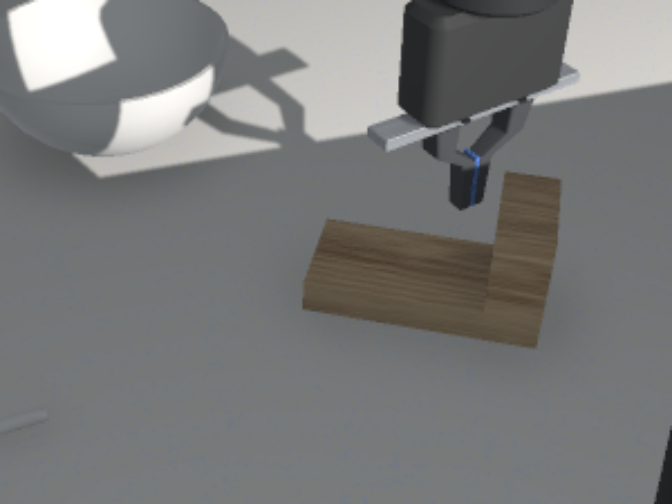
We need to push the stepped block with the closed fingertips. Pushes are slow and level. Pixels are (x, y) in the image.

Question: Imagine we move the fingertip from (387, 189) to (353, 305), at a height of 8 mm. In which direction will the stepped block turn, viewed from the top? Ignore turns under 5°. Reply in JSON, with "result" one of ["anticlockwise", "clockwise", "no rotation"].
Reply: {"result": "anticlockwise"}

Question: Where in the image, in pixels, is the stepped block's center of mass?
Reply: (462, 267)

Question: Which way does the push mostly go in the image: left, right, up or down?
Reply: down
